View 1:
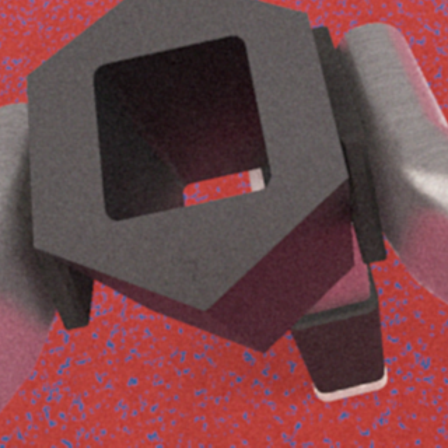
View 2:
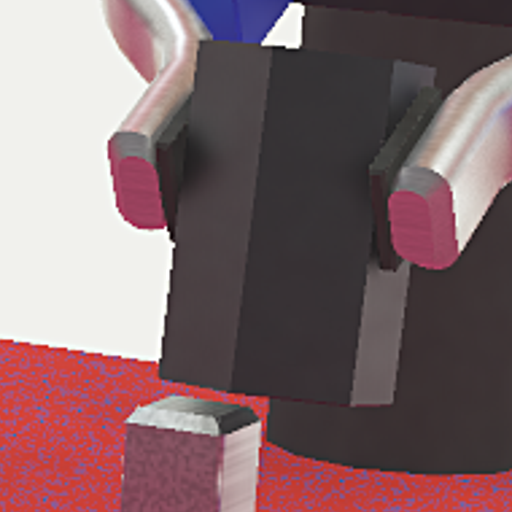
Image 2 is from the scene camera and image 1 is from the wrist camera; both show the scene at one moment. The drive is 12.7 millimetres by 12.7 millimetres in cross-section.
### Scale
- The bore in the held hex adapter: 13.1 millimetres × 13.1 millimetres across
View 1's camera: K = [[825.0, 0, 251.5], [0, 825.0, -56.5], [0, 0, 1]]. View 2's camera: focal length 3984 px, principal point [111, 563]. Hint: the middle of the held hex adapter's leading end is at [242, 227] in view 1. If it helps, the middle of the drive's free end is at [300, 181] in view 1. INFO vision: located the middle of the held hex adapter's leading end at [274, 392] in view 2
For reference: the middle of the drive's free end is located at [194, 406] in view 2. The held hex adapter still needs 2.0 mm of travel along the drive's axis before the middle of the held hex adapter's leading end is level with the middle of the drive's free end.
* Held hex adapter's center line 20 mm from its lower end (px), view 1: [216, 186]
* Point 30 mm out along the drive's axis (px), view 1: [270, 64]
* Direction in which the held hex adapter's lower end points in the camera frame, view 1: [0.12, 0.50, 0.86]
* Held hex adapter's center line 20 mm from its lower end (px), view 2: [296, 223]
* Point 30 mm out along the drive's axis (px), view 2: [213, 152]
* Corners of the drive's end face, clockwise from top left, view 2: [136, 406], [171, 393], [252, 405], [219, 419]
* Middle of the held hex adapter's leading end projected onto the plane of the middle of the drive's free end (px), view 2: [273, 409]
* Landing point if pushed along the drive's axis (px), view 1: [244, 233]
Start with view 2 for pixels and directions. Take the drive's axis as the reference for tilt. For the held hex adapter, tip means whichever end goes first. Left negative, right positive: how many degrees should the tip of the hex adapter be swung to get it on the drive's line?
3°
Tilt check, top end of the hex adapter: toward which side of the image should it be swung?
Left
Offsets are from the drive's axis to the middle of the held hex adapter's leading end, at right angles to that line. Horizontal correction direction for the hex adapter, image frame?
left
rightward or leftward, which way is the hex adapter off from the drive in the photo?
rightward
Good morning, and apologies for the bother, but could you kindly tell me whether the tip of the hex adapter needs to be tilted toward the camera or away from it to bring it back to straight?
Away
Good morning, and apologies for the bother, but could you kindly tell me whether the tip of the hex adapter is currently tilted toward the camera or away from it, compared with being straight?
Toward
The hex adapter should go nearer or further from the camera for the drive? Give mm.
Nearer, 1.5 mm.
